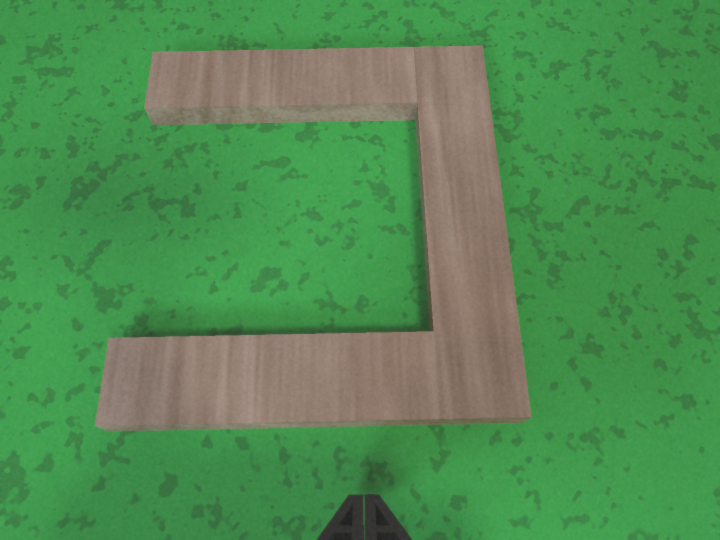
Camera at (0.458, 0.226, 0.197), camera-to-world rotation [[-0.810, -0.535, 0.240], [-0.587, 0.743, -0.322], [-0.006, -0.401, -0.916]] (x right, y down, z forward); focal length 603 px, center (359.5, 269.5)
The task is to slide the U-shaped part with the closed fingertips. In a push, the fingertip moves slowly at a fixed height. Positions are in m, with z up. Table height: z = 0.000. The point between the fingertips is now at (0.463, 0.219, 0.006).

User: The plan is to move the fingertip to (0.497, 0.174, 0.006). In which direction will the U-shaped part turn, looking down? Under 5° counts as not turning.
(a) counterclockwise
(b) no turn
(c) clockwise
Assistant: b

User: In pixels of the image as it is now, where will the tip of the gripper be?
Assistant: (359, 322)
